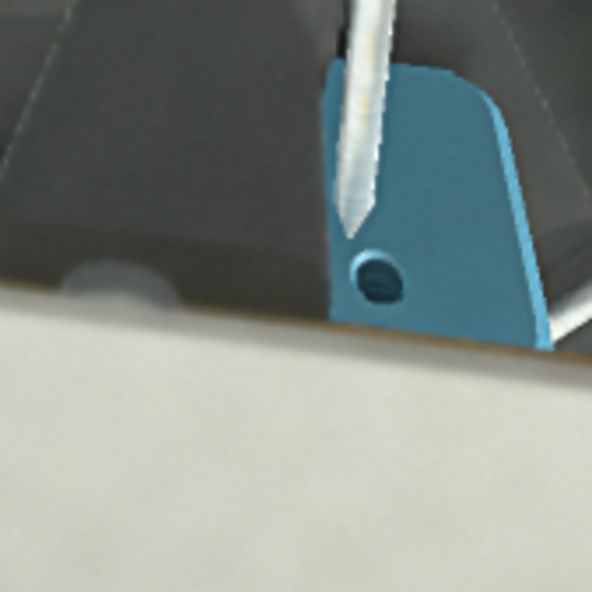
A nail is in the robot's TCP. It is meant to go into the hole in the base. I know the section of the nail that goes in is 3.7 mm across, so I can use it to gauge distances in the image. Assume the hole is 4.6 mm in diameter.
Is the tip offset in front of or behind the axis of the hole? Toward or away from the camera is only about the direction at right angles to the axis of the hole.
Behind

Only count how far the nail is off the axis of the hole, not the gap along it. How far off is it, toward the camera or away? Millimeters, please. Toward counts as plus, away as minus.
-1.0 mm

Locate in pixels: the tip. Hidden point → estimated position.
[349, 236]

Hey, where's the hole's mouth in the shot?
[379, 277]

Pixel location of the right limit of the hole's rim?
[403, 284]

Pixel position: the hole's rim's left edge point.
[355, 270]

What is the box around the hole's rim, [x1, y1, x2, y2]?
[355, 255, 403, 300]

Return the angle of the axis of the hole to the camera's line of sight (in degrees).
35

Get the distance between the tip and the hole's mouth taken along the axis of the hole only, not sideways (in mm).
3.5

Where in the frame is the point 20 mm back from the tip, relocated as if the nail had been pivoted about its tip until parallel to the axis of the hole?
[363, 96]

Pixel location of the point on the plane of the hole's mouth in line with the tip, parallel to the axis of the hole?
[346, 259]

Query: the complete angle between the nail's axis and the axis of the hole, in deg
0
